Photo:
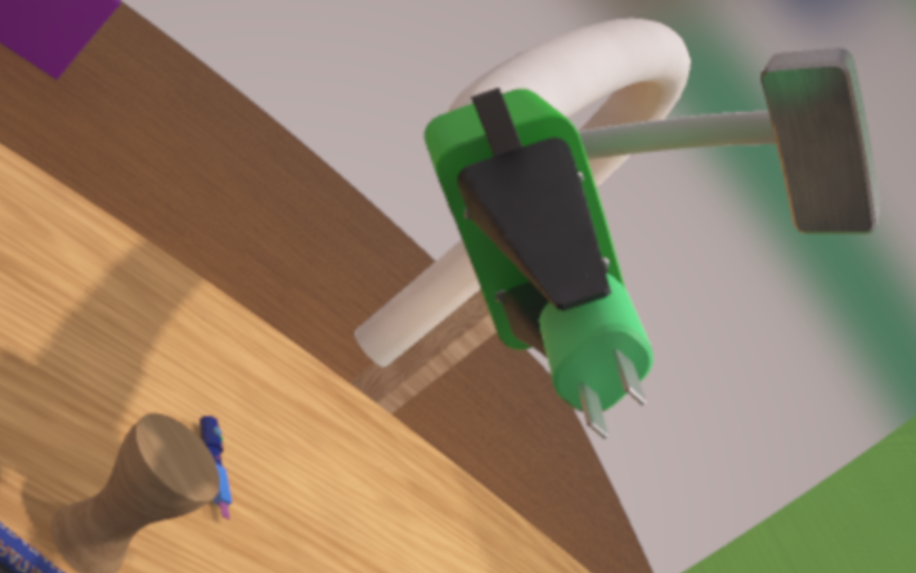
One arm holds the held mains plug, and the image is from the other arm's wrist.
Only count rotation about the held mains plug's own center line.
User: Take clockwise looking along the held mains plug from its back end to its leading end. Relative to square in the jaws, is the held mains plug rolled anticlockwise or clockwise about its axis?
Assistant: clockwise

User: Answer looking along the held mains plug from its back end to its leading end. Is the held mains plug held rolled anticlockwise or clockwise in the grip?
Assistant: clockwise

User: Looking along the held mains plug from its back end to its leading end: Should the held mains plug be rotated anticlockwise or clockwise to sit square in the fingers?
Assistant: anticlockwise
